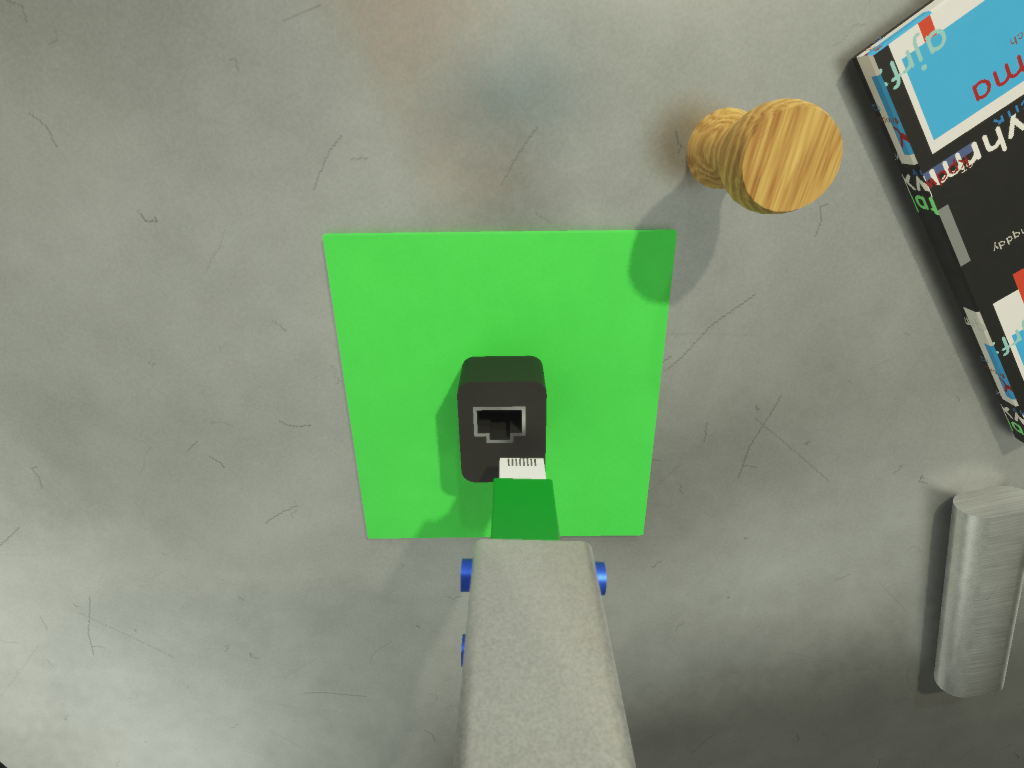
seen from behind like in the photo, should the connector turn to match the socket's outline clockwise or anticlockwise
anticlockwise
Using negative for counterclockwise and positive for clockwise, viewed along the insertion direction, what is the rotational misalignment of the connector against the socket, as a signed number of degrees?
+2.4°
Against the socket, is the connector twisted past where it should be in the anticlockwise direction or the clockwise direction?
clockwise
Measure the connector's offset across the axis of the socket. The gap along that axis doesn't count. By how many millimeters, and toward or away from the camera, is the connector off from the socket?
10 mm away from the camera.
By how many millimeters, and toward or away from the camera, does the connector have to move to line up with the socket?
10 mm toward the camera.
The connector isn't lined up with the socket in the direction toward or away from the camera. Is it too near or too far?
Too far
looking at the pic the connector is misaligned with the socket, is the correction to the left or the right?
to the left
